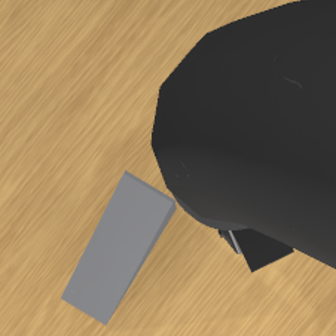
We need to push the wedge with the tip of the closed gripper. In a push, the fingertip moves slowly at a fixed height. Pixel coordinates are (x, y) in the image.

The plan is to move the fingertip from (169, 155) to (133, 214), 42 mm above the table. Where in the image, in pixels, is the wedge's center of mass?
(127, 234)

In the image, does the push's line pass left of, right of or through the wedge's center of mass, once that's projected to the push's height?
Through it

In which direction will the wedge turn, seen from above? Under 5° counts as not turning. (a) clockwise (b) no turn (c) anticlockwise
b
